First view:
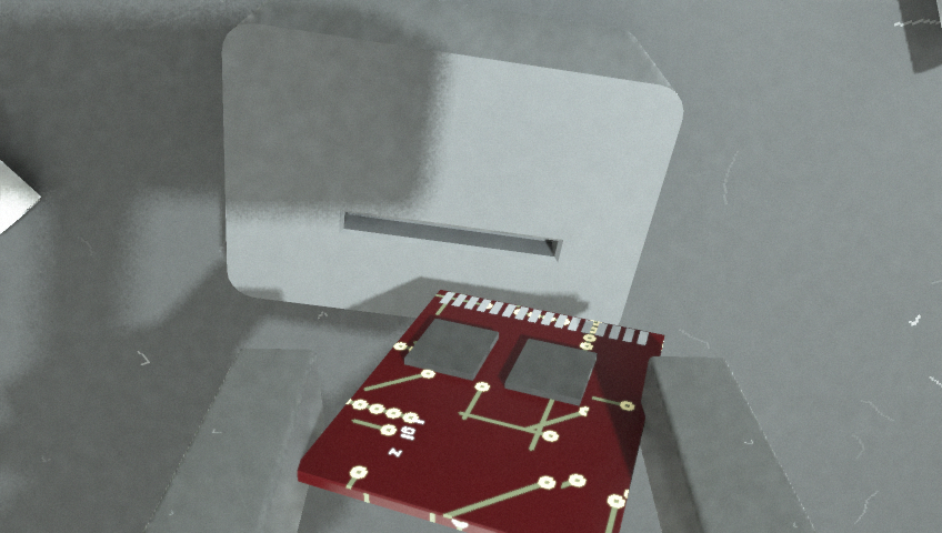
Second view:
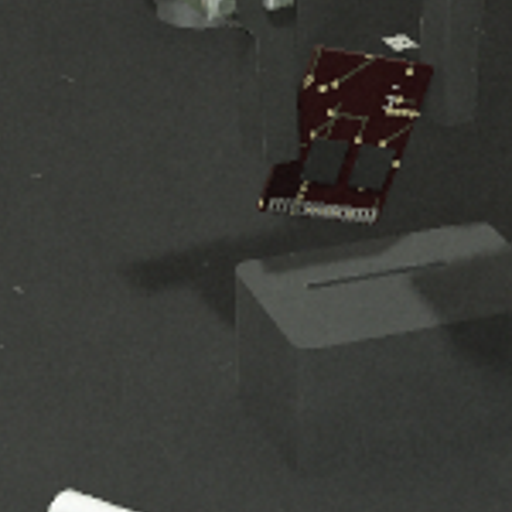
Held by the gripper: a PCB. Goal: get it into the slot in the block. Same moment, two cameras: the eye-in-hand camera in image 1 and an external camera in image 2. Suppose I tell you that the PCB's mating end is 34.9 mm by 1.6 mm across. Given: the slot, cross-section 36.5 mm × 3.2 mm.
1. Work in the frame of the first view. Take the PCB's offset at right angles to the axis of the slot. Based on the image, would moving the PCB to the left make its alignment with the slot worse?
No
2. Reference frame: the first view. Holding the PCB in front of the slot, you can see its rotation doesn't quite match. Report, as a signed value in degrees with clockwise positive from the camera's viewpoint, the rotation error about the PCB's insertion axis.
-8 degrees
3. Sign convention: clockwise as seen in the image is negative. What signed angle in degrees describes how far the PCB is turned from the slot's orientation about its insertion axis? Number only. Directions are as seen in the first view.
8
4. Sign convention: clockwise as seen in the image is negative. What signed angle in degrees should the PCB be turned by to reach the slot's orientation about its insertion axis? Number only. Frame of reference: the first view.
-8
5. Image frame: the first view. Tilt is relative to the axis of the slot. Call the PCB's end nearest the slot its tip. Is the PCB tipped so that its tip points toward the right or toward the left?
Its tip points toward the right.
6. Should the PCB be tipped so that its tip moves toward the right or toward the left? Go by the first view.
Its tip should move toward the left.
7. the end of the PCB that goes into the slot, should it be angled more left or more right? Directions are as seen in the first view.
left
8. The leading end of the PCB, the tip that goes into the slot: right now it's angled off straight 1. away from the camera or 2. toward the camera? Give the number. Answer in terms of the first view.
1
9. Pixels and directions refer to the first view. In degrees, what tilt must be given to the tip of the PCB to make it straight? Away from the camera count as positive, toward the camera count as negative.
-5°
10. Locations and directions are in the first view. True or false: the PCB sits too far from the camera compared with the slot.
True
